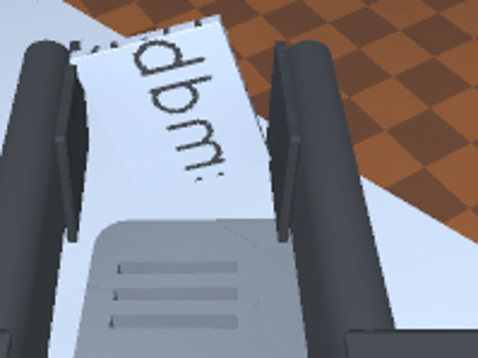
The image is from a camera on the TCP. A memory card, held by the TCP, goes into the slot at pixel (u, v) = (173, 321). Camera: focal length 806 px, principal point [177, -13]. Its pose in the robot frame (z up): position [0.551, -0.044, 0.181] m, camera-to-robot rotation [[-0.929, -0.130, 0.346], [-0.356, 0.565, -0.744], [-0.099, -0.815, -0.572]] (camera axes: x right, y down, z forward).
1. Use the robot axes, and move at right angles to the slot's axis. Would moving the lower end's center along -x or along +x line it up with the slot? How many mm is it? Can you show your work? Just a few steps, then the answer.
Move right ≈ -9.5 mm, along [-0.89, -0.46, 0.00]
Move to the far side ≈ -5.2 mm, along [0.46, -0.89, 0.00]
x: -9.5 × -0.89 + -5.2 × 0.46 = 6.1 mm
Answer: 6.1 mm +x
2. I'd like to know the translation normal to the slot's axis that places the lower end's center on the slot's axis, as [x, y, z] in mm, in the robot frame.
[6.0, 9.0, 0.0]
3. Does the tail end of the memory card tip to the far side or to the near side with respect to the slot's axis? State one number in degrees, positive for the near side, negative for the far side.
-1
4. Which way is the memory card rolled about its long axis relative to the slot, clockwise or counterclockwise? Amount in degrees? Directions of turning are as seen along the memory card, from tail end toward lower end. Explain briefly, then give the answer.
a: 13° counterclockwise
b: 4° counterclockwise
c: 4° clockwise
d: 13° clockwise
Across its lower end, its midline runs from [139, 189] to [272, 160]
Matched to the slot, that would run from [139, 186] to [272, 163]
So it's rolled about 4° counterclockwise
Answer: b
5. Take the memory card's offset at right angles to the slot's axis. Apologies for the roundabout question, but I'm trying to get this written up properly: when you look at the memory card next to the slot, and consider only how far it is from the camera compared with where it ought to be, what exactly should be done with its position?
Move it closer to the camera
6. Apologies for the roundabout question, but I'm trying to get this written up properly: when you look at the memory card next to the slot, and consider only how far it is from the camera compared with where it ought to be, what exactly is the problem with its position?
It's too far from the camera
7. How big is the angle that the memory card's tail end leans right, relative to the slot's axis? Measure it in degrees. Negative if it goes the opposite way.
-12
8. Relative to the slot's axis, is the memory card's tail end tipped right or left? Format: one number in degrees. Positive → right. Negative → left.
-12
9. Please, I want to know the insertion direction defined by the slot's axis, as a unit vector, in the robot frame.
[0.00, 0.00, -1.00]
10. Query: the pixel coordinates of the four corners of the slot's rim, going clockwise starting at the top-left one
[110, 315], [238, 315], [238, 328], [109, 328]
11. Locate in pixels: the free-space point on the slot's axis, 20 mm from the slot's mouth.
[161, 256]
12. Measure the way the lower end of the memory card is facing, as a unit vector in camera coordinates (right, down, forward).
[0.31, 0.78, 0.55]
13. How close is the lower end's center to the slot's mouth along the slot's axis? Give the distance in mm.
33.2 mm
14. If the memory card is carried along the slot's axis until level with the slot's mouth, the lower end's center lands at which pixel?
[218, 290]
